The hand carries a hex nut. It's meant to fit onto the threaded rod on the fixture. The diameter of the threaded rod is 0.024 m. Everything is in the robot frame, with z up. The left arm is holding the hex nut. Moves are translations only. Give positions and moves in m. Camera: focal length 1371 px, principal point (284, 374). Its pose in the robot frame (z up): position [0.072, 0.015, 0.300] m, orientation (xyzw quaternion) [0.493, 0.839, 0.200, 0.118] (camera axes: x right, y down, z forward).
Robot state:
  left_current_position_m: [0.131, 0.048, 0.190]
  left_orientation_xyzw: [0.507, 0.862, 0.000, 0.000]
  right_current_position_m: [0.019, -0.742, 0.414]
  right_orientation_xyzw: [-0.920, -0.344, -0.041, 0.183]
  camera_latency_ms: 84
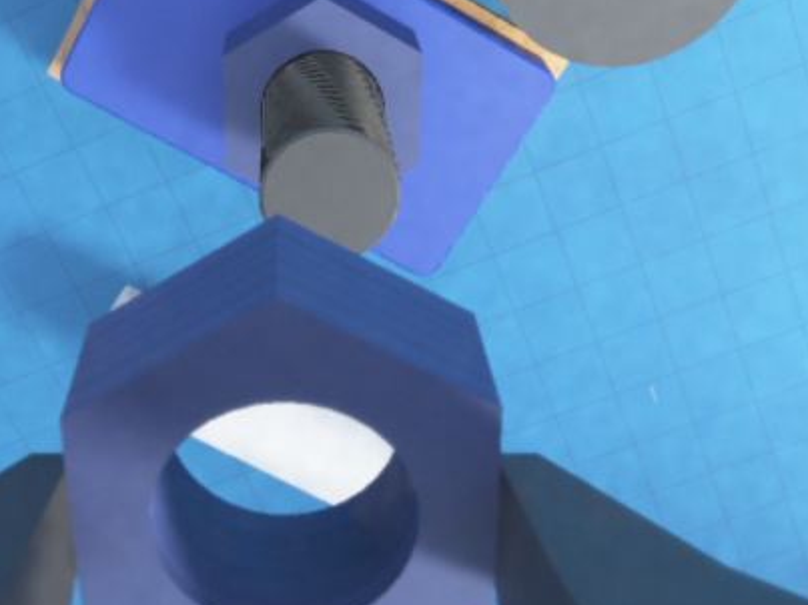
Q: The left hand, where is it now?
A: [0.131, 0.048, 0.190]

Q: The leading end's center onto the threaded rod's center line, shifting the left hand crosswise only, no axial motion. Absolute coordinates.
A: [0.134, 0.058, 0.190]
